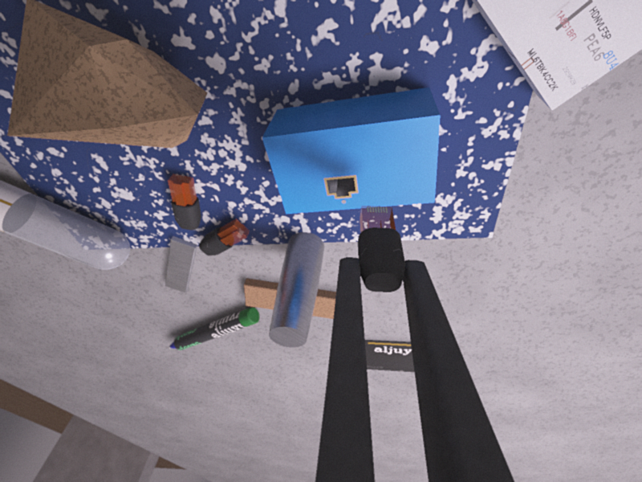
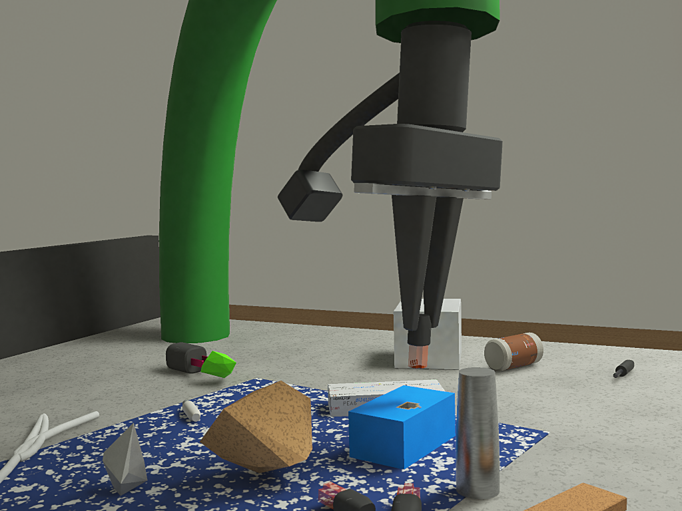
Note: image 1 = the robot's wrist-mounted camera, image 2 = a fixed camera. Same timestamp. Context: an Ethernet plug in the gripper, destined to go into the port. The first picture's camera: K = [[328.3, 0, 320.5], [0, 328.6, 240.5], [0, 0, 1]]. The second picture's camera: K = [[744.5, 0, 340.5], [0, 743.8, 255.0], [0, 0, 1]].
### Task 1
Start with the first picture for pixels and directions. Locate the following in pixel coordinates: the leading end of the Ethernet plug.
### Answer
(375, 212)

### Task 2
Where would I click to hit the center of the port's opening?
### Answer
(341, 185)

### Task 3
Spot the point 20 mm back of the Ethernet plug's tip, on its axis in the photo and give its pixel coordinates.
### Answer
(379, 249)

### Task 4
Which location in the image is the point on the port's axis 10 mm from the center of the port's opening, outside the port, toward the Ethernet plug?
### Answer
(339, 198)

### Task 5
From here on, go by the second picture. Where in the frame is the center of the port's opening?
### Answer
(407, 405)

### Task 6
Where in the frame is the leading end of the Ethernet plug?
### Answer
(417, 366)

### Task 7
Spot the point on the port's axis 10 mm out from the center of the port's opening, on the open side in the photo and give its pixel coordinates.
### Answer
(407, 390)

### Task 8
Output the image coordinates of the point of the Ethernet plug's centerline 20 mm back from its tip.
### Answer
(419, 336)

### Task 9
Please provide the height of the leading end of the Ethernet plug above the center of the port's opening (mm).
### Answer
22.1

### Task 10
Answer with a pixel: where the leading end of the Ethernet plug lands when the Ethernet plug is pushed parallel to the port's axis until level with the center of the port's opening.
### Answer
(418, 399)

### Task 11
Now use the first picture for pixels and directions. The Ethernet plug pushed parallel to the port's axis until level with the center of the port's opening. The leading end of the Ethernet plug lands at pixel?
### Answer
(374, 180)

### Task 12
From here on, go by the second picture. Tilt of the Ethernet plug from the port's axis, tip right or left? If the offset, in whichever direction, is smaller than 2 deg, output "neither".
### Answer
Left

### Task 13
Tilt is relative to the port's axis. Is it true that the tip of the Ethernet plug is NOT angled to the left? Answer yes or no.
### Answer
no

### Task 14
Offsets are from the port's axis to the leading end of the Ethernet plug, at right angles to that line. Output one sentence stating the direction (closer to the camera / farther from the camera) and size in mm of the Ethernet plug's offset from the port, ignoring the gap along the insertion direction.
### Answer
The Ethernet plug is 13.4 mm farther from the camera.

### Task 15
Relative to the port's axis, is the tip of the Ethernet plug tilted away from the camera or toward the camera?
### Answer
Toward

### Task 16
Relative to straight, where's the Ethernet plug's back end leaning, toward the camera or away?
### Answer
It's leaning away from the camera.

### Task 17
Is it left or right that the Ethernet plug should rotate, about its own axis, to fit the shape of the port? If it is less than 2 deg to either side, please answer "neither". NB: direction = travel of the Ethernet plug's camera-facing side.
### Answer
Right
